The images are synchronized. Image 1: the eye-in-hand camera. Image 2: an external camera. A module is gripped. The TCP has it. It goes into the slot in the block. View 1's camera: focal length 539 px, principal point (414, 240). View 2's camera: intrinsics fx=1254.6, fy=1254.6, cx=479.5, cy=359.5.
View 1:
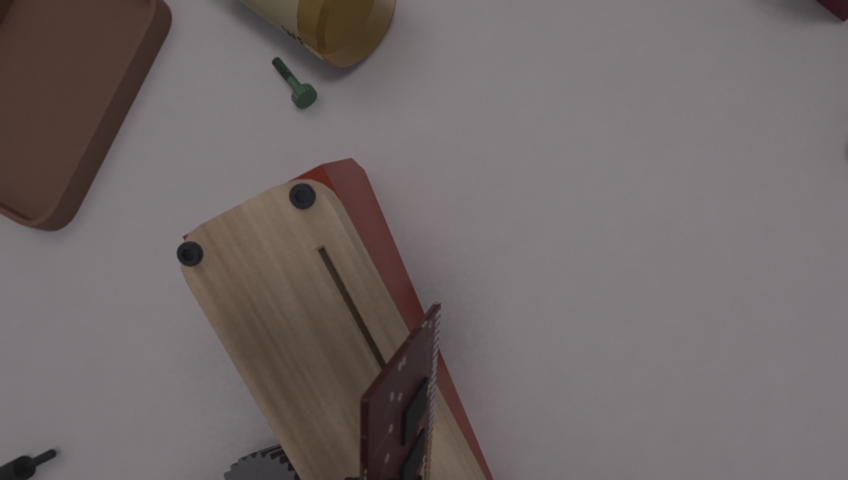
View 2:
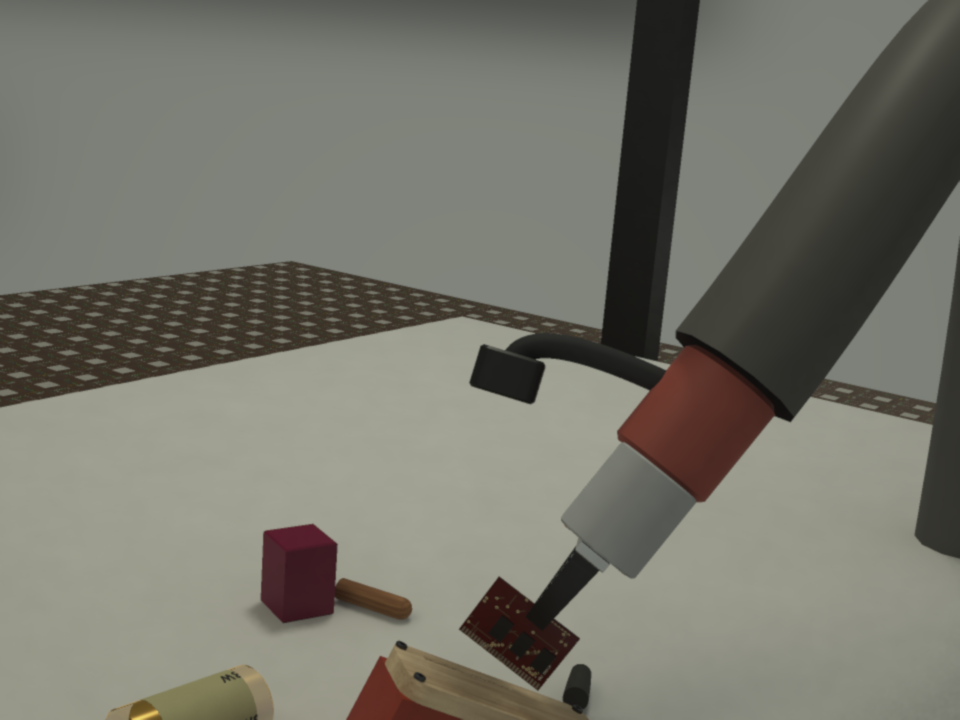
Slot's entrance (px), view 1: (368, 339)
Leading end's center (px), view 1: (431, 399)
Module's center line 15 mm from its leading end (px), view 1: (410, 436)
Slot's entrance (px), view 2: (468, 673)
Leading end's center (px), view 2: (498, 659)
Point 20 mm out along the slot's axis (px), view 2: (485, 640)
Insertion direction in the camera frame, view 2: [-0.46, 0.88, 0.08]
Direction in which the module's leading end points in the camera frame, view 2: [-0.53, 0.77, 0.36]
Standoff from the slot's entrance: 9.4 mm
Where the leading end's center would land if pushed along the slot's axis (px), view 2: (490, 674)
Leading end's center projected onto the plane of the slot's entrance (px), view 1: (433, 382)
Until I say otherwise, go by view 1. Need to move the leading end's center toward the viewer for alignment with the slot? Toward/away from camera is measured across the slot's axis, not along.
Yes
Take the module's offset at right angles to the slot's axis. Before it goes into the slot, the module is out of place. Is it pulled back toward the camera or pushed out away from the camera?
Pushed out
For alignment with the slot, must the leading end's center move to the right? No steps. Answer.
No
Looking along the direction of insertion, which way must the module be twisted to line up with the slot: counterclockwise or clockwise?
counterclockwise
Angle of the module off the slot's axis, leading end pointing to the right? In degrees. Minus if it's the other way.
14
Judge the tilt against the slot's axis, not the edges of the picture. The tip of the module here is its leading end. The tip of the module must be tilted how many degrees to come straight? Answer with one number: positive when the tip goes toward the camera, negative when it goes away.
-11°
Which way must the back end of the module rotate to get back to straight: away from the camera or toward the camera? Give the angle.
Toward the camera, 11°
